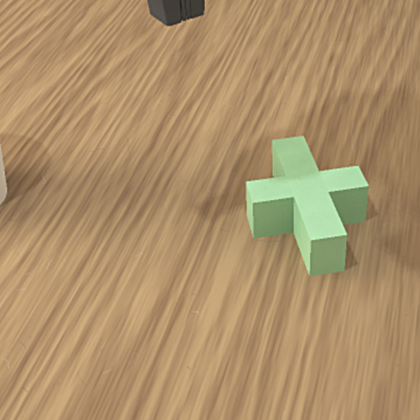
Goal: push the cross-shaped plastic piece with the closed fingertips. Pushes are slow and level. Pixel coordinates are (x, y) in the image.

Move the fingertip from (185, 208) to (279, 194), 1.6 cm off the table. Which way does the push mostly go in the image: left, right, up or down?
right

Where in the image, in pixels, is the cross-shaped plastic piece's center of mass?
(306, 201)

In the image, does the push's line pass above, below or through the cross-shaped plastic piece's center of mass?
Above it

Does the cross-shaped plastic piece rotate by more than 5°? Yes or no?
Yes
